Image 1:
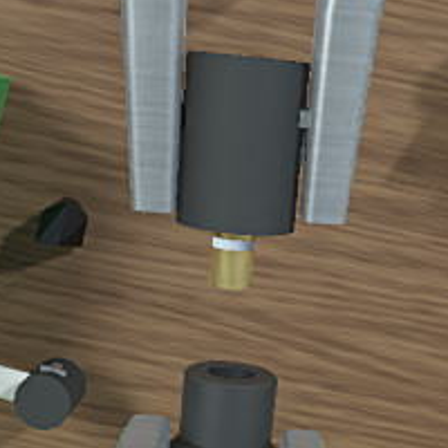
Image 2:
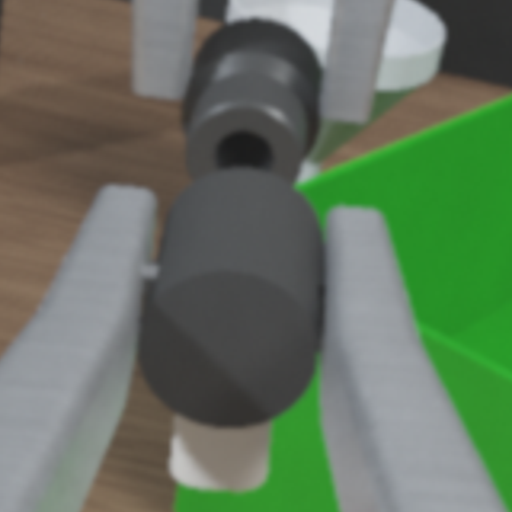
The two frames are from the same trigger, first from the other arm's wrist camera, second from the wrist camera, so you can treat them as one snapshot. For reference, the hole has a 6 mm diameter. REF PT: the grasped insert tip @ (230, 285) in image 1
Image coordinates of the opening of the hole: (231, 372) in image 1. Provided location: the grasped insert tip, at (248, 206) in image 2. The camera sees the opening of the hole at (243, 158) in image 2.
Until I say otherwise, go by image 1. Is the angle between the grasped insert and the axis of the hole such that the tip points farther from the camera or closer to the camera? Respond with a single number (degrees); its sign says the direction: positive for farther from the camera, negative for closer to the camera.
0
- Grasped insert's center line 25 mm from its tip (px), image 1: (246, 80)
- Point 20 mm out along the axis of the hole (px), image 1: (245, 217)
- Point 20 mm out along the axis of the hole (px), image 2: (228, 246)
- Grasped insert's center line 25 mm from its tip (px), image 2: (230, 334)
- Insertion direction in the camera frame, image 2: [0.00, -0.43, 0.90]
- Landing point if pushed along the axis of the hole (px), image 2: (255, 158)
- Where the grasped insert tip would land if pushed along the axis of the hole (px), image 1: (222, 371)

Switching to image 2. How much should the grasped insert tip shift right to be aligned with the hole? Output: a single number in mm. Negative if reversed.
-1.2

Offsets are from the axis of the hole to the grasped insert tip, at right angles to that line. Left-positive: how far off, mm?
-1.2 mm
